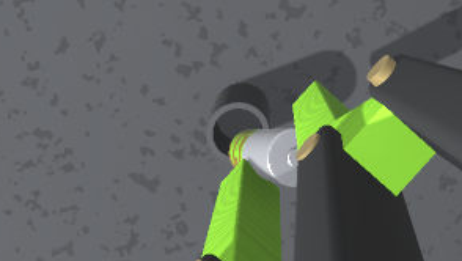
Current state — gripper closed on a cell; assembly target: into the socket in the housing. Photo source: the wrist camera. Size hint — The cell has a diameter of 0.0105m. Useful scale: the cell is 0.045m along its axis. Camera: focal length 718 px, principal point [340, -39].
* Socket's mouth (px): [237, 133]
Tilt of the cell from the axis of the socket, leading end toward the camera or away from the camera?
Away
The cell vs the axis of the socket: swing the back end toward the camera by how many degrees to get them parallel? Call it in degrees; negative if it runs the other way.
-18
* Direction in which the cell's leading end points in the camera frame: [-0.30, 0.22, 0.93]
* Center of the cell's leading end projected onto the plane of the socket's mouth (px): [251, 138]
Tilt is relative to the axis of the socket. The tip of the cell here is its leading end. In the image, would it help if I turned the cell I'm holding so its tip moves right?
Yes
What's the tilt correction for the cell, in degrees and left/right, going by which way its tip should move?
10° right
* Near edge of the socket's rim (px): [240, 108]
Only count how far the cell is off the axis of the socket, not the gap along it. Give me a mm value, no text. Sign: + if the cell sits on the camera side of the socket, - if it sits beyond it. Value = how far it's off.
-1.0
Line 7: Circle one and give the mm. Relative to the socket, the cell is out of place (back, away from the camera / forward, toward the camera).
Back, away from the camera, 1.0 mm
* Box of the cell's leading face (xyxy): [229, 130, 270, 173]
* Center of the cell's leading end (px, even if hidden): [250, 151]
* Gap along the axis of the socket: 10.2 mm
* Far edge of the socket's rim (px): [235, 157]
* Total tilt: 20 deg
